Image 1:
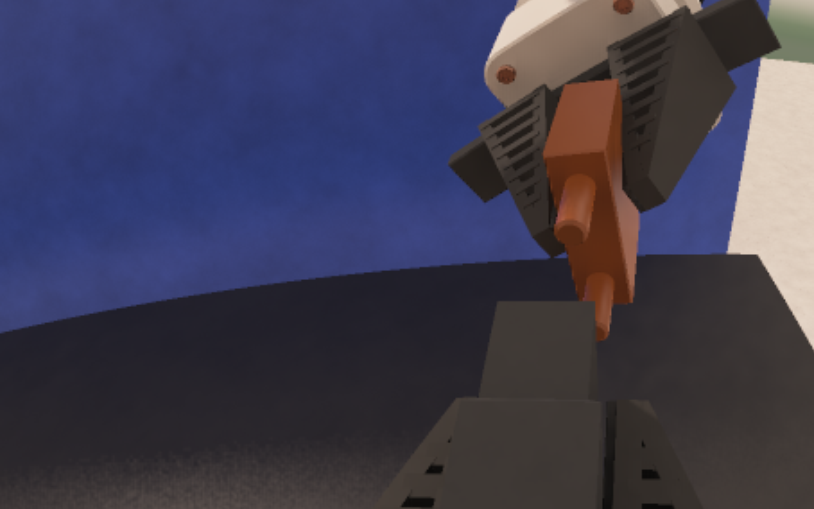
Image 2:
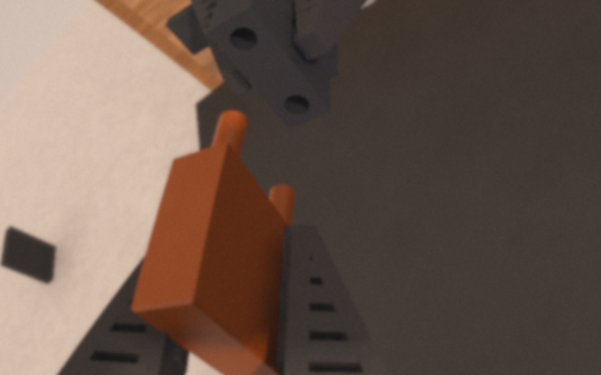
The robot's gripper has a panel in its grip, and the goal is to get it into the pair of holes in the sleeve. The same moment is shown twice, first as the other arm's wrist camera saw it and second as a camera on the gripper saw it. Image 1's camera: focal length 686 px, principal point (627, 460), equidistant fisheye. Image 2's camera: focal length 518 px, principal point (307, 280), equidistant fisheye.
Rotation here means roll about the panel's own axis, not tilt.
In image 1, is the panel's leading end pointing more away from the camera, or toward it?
toward
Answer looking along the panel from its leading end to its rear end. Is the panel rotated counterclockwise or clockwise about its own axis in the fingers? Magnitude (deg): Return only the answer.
25° clockwise
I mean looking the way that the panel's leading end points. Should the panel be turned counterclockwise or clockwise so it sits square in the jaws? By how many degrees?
25° clockwise
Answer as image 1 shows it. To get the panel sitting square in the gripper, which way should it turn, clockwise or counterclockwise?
counterclockwise
